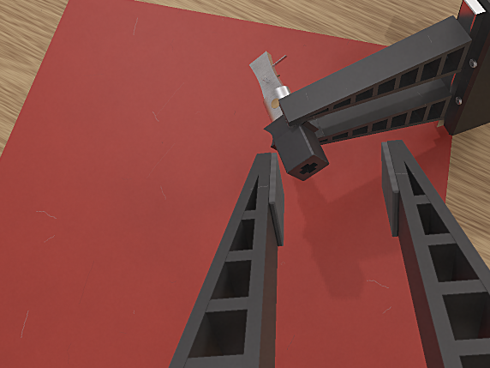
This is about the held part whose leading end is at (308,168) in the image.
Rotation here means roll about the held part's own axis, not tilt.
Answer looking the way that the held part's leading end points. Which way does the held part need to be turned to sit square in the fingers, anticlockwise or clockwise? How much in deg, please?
anticlockwise, 30.2 deg

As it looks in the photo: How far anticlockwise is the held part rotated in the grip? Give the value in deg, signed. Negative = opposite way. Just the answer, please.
+30.2
